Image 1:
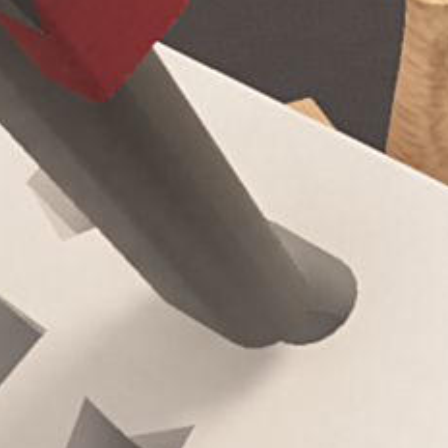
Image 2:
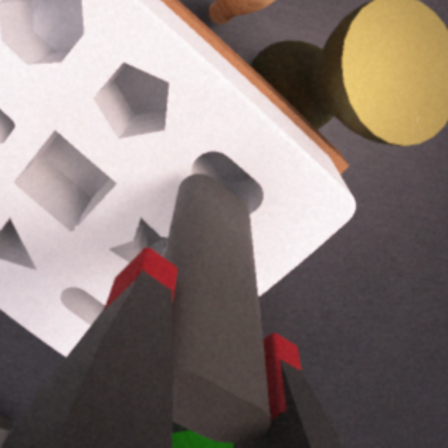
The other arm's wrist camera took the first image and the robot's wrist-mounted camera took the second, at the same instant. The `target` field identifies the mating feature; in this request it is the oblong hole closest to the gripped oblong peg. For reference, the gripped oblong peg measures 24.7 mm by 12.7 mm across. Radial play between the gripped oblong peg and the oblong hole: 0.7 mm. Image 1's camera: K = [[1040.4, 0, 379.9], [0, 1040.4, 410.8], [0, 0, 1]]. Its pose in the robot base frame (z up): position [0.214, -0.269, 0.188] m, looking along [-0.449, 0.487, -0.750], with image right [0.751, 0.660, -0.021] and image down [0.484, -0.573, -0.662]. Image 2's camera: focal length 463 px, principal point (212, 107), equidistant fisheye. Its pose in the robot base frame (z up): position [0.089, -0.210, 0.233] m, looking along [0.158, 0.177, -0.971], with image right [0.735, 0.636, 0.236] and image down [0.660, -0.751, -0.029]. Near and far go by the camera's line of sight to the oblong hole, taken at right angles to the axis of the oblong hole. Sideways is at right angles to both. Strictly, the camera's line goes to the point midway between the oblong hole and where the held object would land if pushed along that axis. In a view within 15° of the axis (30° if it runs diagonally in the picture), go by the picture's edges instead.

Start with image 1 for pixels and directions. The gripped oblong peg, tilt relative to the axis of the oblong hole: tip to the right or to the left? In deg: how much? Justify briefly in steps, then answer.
Tip at (229, 285)
30 mm back along its center line: (115, 141)
If it were straight, that would be at (115, 141)
The difference has a component of 0.0 px to the left
At about 9.58 px/mm, that's 0.0 / 9.58 = 0.0 mm
Its rear end leans asin(0.0 / 30) = 0° that way
Answer: 0°

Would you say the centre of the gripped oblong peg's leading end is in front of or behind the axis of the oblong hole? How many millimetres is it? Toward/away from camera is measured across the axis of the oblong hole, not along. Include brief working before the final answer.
Image 1: tip at (229, 285), oblong hole at (275, 279)
Image 2: tip at (214, 204), oblong hole at (227, 184)
Let g be the gap along the axis, d the offset away from image 1's camera, and s the offset to the right in image 1
s ≈ -5.4 mm
In image 1 it looks 2.8 mm out along the axis: 0.61 g + 0.79 d + 0.02 s = 2.8
In image 2 it looks 6.1 mm out along the axis: 0.41 g - 0.8 d - 0.43 s = 6.1
Solving: g = 6.5 mm, d = -1.4 mm
Answer: in front, 1.4 mm

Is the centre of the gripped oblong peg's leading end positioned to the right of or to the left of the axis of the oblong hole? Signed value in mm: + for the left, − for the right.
5.4

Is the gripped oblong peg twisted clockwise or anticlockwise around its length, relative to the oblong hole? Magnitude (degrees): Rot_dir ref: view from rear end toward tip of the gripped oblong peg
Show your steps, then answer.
Across its tip, its midline runs from (199, 323) to (258, 247)
Matched to the oblong hole, that would run from (198, 322) to (259, 248)
So it's rolled about 2° anticlockwise
Answer: anticlockwise, 2°
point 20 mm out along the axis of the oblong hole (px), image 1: (215, 194)
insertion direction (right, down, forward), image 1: [0.27, 0.39, 0.88]
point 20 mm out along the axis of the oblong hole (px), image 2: (228, 214)
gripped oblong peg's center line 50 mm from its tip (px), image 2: (209, 312)
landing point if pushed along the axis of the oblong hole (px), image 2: (214, 195)
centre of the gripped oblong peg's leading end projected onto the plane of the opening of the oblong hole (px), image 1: (248, 309)
